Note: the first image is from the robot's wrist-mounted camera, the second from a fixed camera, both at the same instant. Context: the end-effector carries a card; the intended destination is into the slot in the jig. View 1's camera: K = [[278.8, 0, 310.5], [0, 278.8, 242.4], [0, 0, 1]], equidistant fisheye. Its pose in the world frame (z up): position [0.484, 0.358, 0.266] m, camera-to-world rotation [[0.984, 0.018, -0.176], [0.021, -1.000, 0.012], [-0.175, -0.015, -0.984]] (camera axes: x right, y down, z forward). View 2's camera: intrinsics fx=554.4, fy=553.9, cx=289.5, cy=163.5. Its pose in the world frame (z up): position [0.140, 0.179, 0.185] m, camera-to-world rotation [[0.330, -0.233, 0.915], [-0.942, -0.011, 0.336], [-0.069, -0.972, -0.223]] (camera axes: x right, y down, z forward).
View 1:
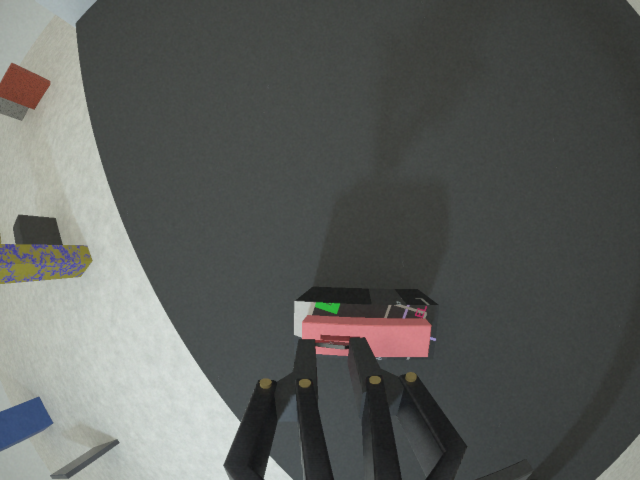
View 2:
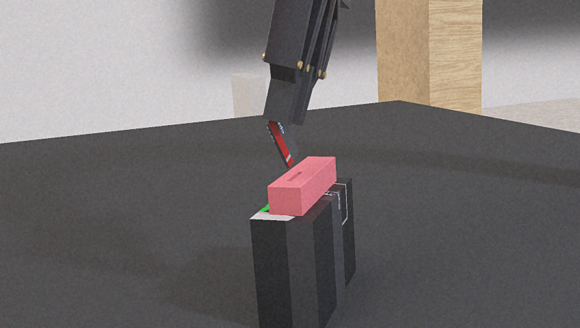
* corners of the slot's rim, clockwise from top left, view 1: (320, 334), (360, 336), (359, 341), (320, 339)
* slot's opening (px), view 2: (294, 176)
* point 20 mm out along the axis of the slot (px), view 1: (337, 349)
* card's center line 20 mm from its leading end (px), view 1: (329, 344)
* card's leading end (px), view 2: (293, 160)
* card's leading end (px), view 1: (339, 343)
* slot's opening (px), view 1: (340, 338)

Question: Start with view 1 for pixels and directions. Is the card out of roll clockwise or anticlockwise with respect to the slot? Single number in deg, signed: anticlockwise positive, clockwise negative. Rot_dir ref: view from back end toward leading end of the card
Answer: 0

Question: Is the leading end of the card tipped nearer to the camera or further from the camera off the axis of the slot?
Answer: further

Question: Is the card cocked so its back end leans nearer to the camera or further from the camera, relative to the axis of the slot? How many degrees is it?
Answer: 15° nearer
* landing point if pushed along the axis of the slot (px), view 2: (294, 175)

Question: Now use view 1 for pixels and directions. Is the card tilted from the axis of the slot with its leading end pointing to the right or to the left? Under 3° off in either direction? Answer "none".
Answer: right
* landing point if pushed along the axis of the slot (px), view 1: (340, 337)
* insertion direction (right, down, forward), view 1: [0.18, 0.02, 0.98]

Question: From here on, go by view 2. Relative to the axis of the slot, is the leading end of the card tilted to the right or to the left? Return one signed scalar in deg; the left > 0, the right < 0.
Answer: -20

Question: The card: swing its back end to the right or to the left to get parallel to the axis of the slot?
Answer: right

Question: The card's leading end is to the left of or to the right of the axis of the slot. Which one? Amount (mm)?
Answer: 0.2 mm left
